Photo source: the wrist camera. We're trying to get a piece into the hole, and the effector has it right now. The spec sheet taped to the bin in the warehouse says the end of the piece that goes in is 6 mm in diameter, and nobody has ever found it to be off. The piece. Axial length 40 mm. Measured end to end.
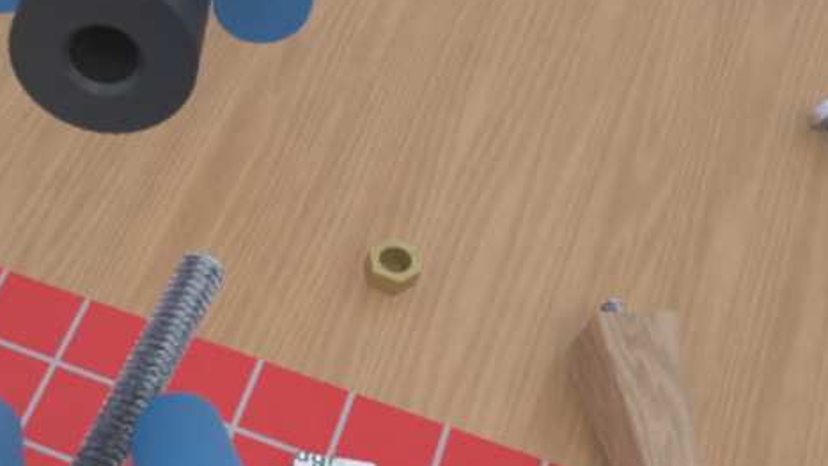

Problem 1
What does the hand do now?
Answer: Tilt the piece's back end 16° right and 9° to the near side, pivoting on its tip. Shift the piece 16.0 mm left and 26.1 mm to the near side. Then push it straight in.
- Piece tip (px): [204, 266]
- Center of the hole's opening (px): [102, 61]
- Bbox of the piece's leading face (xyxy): [183, 251, 225, 280]
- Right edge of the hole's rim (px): [136, 67]
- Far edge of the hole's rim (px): [99, 88]
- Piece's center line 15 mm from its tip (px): [152, 362]
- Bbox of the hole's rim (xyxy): [67, 31, 137, 89]
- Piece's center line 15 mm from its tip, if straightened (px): [188, 364]
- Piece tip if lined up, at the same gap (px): [97, 79]
